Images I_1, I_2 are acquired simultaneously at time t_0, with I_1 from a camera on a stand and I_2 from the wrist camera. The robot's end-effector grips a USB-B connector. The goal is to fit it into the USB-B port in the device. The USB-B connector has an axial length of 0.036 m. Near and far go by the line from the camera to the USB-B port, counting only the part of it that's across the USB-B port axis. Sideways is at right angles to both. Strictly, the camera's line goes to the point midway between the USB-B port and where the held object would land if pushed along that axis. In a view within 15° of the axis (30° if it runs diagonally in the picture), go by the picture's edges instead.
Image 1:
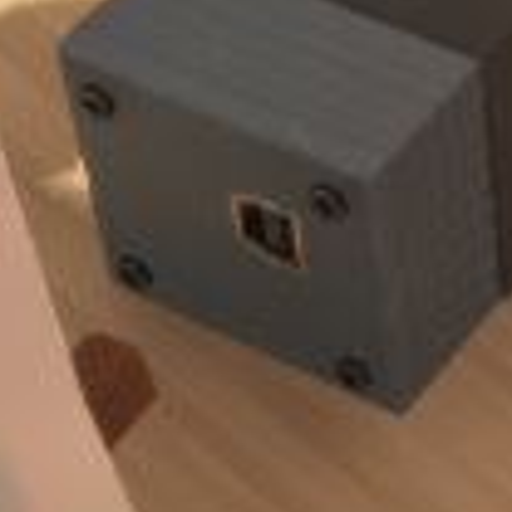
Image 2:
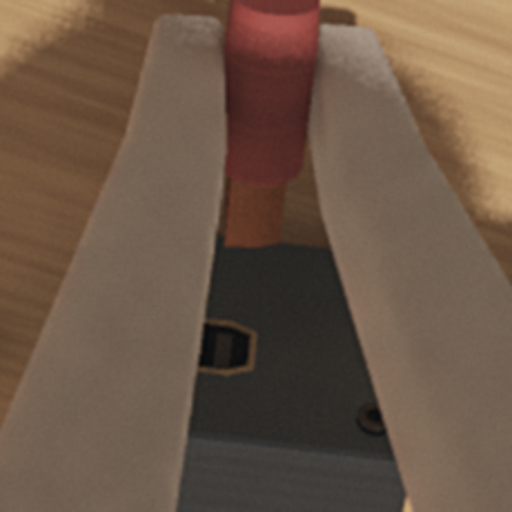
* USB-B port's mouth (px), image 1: (267, 231)
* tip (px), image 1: (123, 359)
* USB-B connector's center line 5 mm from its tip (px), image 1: (94, 392)
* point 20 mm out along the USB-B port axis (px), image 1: (156, 349)
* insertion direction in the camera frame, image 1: [0.52, -0.62, 0.59]
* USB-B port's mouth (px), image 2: (223, 347)
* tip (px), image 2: (251, 229)
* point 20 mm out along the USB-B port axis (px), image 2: (234, 243)
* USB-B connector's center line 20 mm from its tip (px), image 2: (264, 102)
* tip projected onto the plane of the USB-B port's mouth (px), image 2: (238, 349)
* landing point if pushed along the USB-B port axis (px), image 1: (252, 223)

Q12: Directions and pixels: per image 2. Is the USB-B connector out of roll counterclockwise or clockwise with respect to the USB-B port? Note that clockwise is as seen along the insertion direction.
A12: counterclockwise

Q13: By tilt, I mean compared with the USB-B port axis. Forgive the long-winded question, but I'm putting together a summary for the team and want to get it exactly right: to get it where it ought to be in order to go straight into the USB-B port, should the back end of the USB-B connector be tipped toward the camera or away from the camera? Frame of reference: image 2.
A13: Toward

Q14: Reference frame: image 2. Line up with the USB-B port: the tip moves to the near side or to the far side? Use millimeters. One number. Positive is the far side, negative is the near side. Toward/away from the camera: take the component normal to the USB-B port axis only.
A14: 0.2

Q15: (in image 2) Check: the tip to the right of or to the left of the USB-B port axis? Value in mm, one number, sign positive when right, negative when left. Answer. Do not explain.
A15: 2.1

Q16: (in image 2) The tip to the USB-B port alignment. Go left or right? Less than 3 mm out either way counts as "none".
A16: none
